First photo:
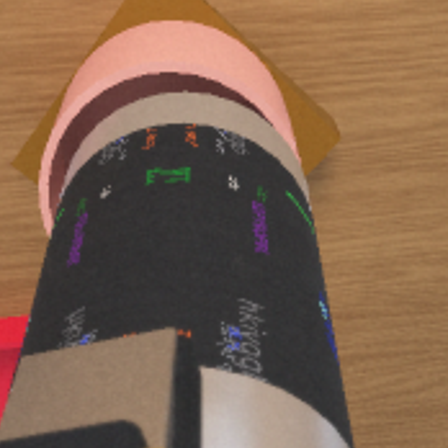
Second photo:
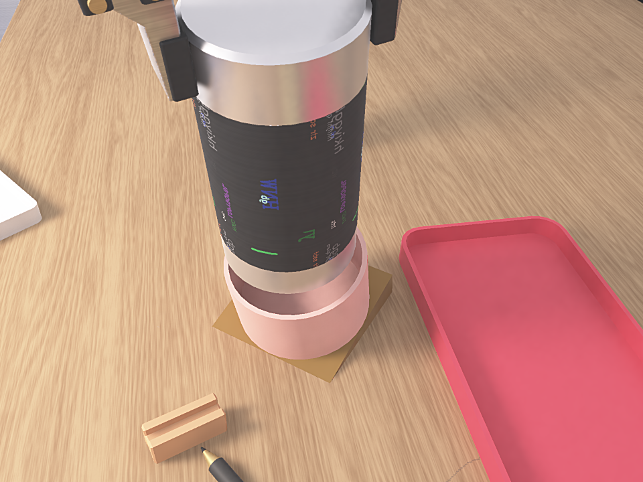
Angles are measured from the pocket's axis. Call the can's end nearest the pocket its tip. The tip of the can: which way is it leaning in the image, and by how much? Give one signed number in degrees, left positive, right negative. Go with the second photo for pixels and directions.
5°
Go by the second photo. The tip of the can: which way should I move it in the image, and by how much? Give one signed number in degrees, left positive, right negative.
-5°
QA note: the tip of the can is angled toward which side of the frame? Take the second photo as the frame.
Left
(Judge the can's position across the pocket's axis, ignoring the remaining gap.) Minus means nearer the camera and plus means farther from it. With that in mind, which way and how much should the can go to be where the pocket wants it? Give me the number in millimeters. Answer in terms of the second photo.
-3.7 mm
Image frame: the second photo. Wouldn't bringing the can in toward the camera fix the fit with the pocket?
Yes
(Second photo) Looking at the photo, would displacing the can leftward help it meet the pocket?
No
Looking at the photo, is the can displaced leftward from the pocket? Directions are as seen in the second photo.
Yes
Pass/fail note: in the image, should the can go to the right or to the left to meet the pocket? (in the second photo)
To the right
